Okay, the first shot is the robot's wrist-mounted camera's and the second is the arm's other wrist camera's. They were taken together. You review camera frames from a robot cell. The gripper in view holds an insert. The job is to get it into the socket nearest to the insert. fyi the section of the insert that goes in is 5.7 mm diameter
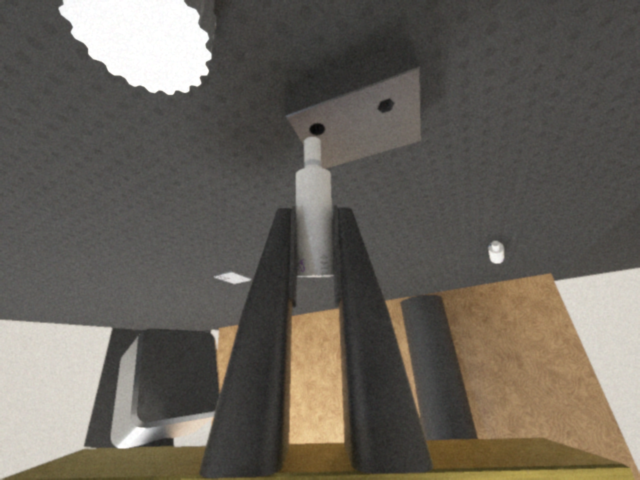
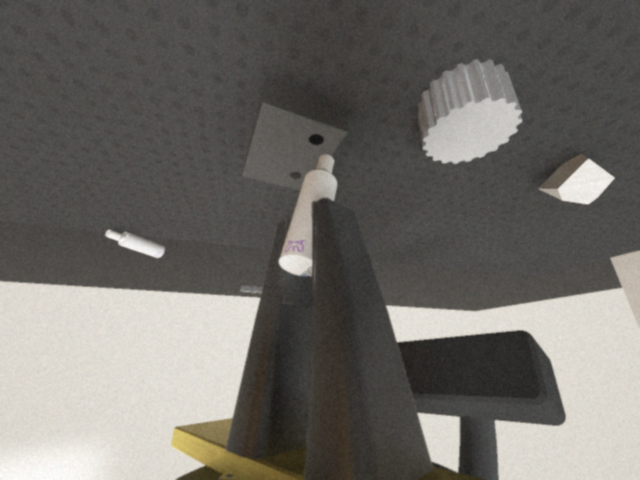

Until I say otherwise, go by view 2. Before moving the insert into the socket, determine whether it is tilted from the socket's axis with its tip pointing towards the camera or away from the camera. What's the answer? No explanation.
Away
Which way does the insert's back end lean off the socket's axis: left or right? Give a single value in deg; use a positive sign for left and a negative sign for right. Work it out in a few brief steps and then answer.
Tip at (326, 160)
30 mm back along its center line: (310, 221)
If it were straight, that would be at (325, 232)
The difference has a component of 15.3 px left
At about 3.07 px/mm, that's 15.3 / 3.07 = 5.0 mm
Its back end leans asin(5.0 / 30) = 10° that way, so its tip points right
Answer: 10
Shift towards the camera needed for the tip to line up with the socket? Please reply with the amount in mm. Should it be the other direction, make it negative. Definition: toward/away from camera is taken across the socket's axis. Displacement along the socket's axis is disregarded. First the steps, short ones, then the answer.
View 2: tip at (326, 160), socket at (316, 139)
View 1: tip at (312, 141), socket at (317, 129)
Let g be the gap along the axis, d the offset away from view 2's camera, and s the offset to the right in view 2
s ≈ 4.1 mm
In view 2 it looks 7.1 mm out along the axis: 0.74 g + 0.68 d - 0.02 s = 7.1
In view 1 it looks 3.6 mm out along the axis: 0.68 g - 0.46 d - 0.57 s = 3.6
Solving: g = 9.1 mm, d = 0.6 mm
Answer: 0.6
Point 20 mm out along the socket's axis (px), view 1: (321, 172)
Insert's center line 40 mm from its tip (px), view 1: (315, 256)
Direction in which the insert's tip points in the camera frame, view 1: [-0.03, -0.99, 0.17]
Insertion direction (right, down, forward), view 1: [-0.07, -0.91, 0.42]
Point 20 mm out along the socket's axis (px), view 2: (315, 183)
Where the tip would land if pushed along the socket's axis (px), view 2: (326, 141)
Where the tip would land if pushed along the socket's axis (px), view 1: (310, 122)
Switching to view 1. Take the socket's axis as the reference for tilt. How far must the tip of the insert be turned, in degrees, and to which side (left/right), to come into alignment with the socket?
3 degrees, left
